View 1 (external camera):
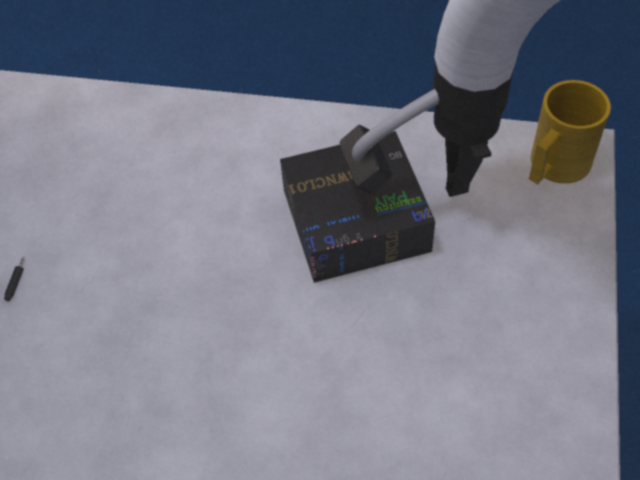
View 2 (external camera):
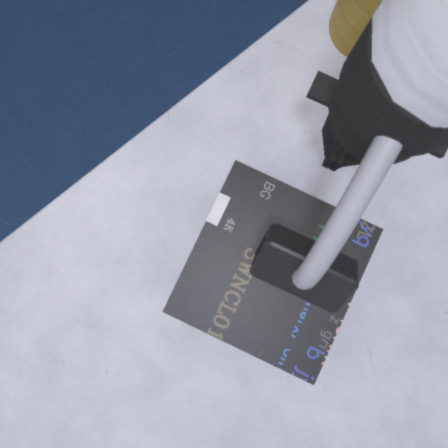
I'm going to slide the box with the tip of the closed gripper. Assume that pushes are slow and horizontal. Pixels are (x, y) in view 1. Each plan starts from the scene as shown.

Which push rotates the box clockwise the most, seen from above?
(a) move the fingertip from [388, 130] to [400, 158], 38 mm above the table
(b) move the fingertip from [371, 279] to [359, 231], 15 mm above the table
(a)

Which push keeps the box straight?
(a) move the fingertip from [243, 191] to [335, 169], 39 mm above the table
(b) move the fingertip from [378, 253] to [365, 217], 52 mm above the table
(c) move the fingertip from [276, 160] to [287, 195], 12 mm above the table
(b)

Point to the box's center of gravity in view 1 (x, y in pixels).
[355, 205]

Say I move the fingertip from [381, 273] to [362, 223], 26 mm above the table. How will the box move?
It slides along with almost no turn.

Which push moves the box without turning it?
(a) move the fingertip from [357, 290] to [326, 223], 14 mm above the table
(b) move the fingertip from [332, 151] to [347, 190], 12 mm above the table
(b)

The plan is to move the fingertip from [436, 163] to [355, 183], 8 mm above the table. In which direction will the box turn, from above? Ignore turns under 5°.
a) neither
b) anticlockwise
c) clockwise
b

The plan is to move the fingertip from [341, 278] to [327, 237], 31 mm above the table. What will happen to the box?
It slides, and turns clockwise by about 15° (seen from above).
